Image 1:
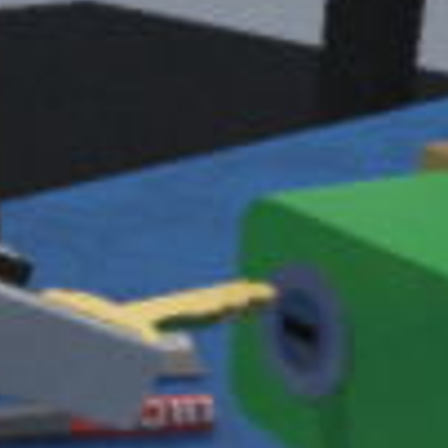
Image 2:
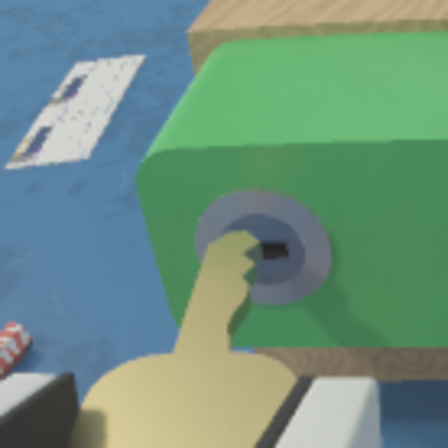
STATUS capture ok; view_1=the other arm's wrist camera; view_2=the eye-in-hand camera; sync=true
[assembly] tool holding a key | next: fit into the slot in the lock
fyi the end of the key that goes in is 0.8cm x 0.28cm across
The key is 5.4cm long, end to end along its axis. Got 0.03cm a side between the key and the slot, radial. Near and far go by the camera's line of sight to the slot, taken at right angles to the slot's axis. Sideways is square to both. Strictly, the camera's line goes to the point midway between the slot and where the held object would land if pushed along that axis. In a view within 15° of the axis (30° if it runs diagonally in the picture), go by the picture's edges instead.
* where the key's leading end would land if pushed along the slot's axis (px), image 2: [249, 215]
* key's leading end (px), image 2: [240, 239]
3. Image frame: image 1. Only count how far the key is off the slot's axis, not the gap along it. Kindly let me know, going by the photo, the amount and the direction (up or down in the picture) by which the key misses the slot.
Up, 6.5 mm
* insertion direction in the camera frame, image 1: [0.82, -0.21, 0.54]
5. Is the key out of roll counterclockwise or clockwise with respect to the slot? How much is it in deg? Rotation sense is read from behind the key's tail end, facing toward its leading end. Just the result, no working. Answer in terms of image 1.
0 degrees
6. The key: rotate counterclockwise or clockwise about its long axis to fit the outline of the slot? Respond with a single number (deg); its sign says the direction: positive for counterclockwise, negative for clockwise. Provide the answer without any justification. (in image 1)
0
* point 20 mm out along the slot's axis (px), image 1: [198, 352]
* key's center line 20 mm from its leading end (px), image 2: [214, 328]
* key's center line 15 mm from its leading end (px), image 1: [192, 311]
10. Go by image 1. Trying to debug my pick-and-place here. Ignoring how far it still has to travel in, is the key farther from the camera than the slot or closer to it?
Closer
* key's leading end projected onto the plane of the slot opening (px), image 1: [300, 289]
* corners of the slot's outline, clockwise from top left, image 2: [235, 242], [286, 241], [289, 258], [238, 259]
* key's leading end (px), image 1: [269, 295]
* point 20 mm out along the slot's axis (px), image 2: [235, 334]
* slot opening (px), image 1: [300, 330]
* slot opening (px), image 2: [262, 250]
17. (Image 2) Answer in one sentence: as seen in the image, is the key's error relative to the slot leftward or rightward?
Its error is leftward.
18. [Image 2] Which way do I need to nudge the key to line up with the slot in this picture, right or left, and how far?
Right, 3.8 mm
